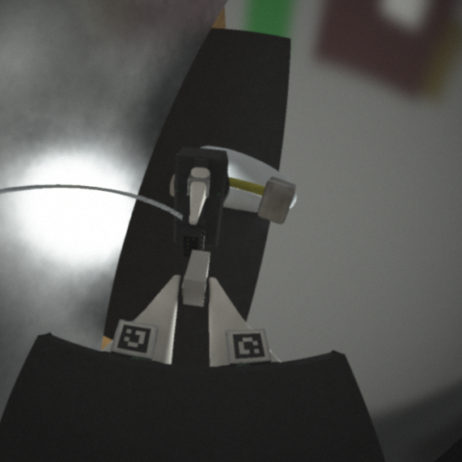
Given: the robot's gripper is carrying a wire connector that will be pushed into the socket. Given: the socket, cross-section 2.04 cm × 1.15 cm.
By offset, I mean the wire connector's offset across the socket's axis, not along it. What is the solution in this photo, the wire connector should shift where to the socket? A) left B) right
A
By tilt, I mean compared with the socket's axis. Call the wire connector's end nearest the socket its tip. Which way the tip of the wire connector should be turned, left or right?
It should be turned to the left.
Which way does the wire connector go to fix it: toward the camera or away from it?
Away from the camera, 10.9 mm.
